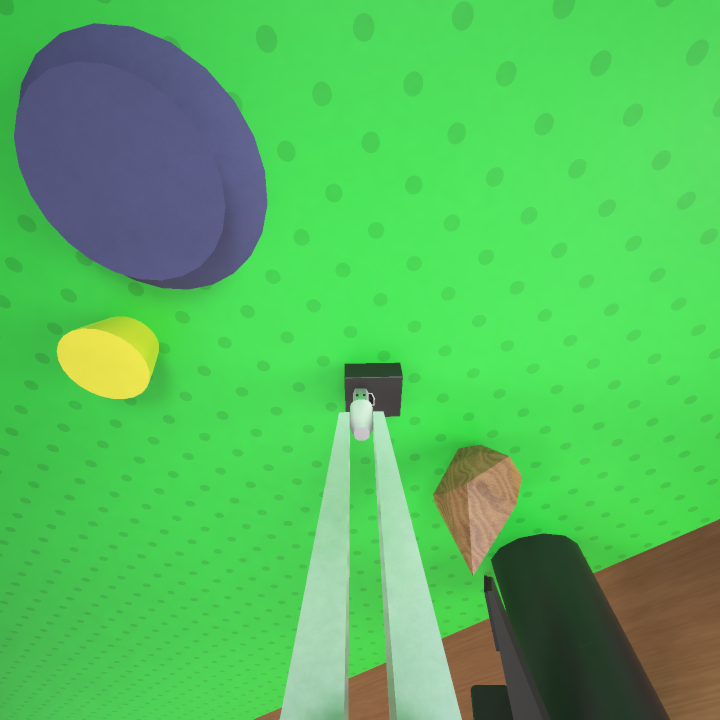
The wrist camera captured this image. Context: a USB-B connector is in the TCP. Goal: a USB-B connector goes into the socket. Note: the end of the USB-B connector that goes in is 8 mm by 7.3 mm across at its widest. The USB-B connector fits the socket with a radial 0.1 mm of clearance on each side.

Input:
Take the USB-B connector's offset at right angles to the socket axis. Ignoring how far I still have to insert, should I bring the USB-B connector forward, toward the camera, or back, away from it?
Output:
I should bring it back.
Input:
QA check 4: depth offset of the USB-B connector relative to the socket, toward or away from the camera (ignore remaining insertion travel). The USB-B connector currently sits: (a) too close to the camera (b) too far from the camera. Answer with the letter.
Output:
a
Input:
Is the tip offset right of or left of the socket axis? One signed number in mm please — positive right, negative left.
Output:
-2.6
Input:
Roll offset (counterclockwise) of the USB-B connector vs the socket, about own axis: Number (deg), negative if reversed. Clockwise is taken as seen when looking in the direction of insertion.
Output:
0
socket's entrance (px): (365, 399)
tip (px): (360, 393)
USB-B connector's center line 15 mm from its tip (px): (361, 412)
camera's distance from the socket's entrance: 19.4 cm
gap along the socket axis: 1.5 mm
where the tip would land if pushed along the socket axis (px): (360, 391)
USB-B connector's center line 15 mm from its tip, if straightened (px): (361, 412)
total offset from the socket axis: 6.0 mm
